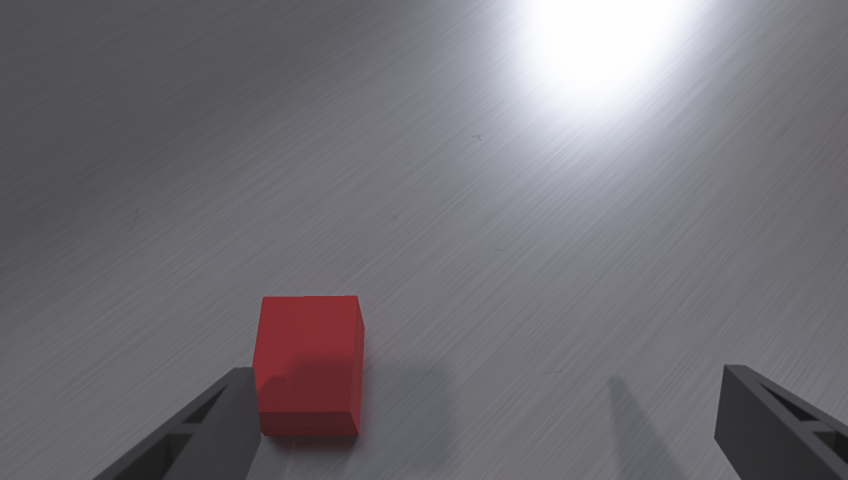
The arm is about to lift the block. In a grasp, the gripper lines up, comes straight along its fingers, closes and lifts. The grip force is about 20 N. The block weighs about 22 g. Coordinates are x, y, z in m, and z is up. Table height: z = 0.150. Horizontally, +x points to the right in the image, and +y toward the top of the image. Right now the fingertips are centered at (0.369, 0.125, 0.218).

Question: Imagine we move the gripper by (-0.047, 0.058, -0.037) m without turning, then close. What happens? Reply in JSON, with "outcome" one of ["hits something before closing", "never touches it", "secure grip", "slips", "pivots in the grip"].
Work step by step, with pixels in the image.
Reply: Open fingertips: (164, 259) and (470, 257)
Their height above the table: 0.030 m
Way in: clear.
Between the pads: nothing. They close 0.003 m to the side of it.
Answer: {"outcome": "never touches it"}
